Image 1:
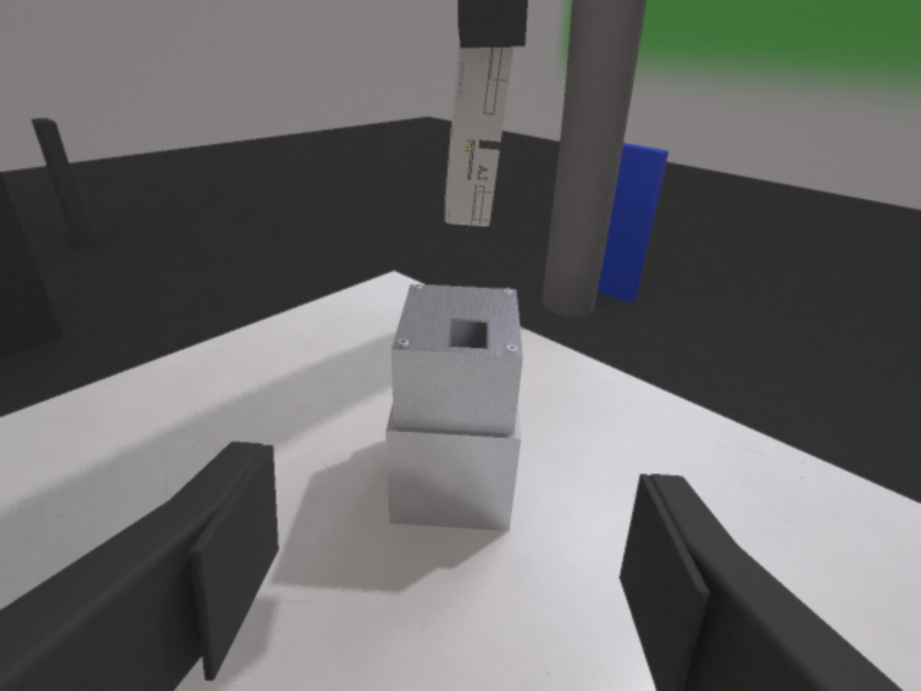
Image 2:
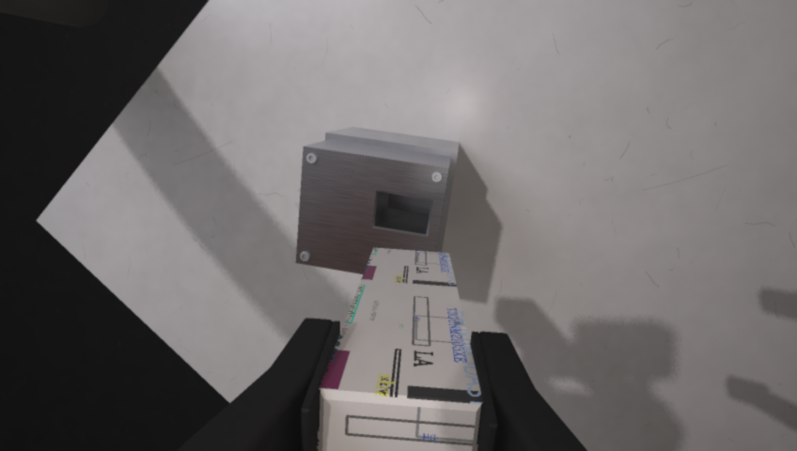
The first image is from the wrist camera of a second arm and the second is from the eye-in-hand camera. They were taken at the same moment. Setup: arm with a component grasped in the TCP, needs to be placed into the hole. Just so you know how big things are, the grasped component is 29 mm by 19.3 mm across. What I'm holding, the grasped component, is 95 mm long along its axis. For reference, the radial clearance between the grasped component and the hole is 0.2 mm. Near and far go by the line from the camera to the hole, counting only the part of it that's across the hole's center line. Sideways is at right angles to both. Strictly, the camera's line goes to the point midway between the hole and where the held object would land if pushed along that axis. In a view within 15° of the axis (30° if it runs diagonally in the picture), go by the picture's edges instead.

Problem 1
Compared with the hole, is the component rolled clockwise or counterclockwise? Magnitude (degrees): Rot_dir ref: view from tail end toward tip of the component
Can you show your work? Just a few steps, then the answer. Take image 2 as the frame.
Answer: Across its tip, its midline runs from (375, 270) to (443, 275)
Matched to the hole, that would run from (375, 268) to (443, 277)
So it's rolled about 4° counterclockwise
So: 4 deg counterclockwise

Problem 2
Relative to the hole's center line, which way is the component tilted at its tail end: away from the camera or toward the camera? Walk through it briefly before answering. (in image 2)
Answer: If it were straight, the component would be seen about 23° from end-on
It's seen about 19° from end-on
Its tail end leans 23 - 19 = 4° toward the camera, so its tip points away from the camera
So: toward

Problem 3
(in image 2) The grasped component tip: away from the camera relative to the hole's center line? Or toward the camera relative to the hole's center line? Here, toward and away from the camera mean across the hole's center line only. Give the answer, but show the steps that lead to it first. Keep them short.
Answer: Image 2: tip at (409, 273), hole at (402, 213)
Image 1: tip at (466, 212), hole at (468, 332)
Let g be the gap along the axis, d the offset away from image 2's camera, and s the offset to the right in image 2
s ≈ 13.7 mm
In image 2 it looks 19.0 mm out along the axis: 0.27 g + 0.96 d - 0.1 s = 19.0
In image 1 it looks 55.1 mm out along the axis: 0.86 g + 0.13 d - 0.49 s = 55.1
Solving: g = 71.7 mm, d = 1.0 mm
So: away

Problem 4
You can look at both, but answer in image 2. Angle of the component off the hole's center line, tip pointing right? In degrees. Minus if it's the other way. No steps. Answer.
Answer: -4

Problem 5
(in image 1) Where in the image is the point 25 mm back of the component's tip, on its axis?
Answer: (471, 158)

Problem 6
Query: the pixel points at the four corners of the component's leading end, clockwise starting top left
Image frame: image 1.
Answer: (447, 200), (482, 203), (485, 226), (447, 223)

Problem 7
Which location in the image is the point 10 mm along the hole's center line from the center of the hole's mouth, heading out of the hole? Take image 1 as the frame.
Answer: (469, 316)

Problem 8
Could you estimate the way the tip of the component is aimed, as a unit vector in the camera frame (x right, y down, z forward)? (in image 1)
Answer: [-0.09, 0.81, 0.57]

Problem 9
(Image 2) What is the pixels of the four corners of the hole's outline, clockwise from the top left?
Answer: (377, 191), (431, 200), (426, 234), (373, 226)

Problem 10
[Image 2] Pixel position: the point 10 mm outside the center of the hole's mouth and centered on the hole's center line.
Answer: (399, 218)

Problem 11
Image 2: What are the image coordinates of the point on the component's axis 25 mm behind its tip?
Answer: (407, 297)

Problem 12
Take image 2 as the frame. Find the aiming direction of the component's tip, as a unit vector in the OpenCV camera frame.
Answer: [0.03, -0.22, 0.98]

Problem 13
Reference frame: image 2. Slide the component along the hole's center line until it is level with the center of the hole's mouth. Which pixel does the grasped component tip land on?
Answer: (424, 224)

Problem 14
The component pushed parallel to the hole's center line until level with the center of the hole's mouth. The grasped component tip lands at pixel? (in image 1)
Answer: (460, 344)

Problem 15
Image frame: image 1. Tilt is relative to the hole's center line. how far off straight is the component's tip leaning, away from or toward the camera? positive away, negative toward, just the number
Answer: +5°

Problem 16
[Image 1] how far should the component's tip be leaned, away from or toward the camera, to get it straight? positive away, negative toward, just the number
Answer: -5°

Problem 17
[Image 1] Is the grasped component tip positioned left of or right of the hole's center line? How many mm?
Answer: 4.4 mm left

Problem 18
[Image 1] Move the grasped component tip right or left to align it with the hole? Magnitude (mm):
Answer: 4.4 mm right
